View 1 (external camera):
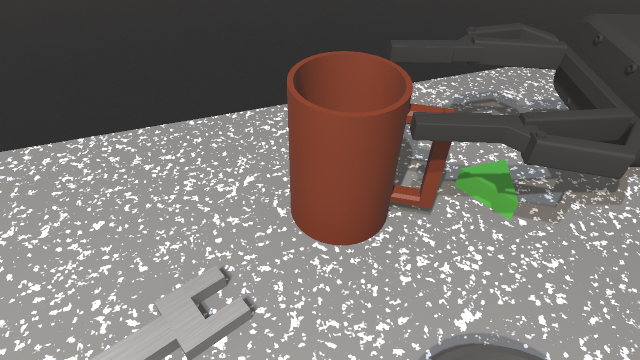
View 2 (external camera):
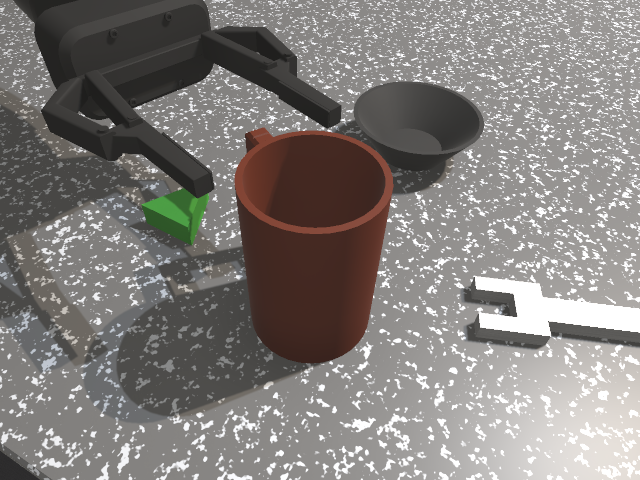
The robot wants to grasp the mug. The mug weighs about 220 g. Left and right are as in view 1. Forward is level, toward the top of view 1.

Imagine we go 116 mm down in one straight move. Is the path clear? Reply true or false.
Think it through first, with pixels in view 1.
Path of the gripper's tip: (400, 83) to (376, 219)
Height above the table: 104 mm to -12 mm
After 76 mm, the body of the gripper hits the table at (578, 243).
Answer: false
